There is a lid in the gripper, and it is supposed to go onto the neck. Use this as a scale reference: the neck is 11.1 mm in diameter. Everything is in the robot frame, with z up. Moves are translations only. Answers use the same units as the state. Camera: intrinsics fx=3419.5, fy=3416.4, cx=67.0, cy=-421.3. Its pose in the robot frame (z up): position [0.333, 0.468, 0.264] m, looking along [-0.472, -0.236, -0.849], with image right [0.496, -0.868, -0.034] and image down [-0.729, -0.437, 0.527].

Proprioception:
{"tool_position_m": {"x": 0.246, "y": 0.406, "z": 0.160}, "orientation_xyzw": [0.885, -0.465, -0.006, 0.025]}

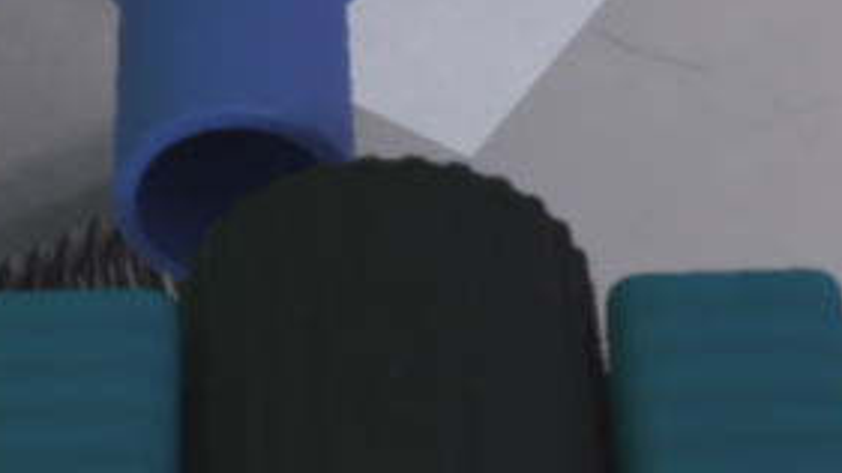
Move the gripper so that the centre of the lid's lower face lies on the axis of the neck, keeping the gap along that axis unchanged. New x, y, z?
{"x": 0.241, "y": 0.411, "z": 0.160}
